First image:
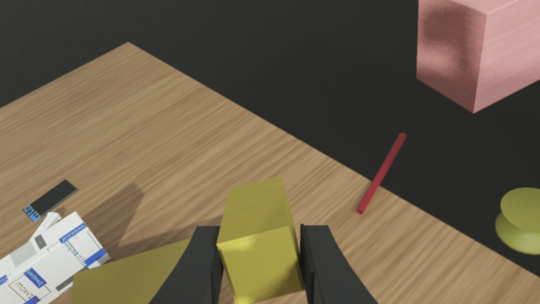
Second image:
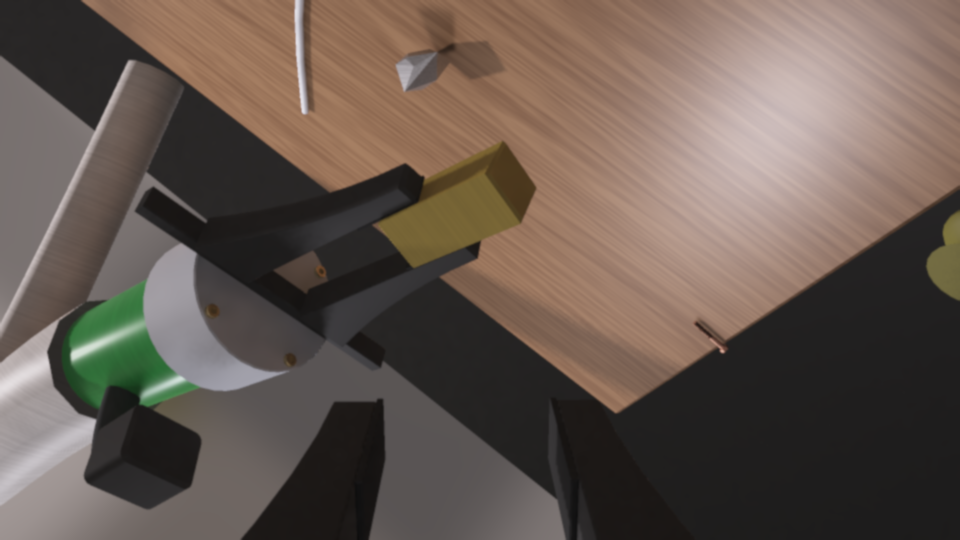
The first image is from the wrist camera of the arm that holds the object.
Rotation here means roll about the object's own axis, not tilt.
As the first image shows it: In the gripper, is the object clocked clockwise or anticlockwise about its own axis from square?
anticlockwise

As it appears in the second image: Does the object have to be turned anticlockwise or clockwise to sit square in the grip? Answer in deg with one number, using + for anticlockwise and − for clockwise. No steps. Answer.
15
